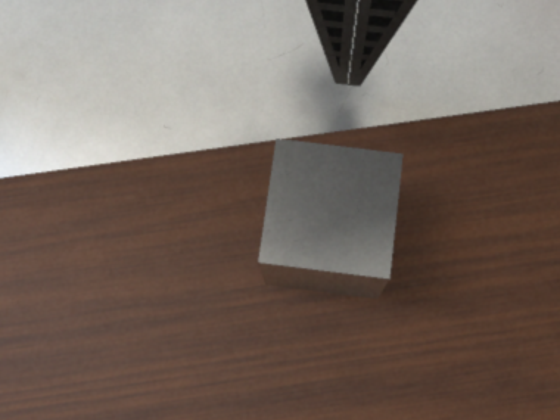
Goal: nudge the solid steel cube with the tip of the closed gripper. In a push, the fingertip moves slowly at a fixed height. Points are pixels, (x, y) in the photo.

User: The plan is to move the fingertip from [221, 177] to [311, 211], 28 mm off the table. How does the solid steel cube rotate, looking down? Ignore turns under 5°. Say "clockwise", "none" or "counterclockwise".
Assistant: none
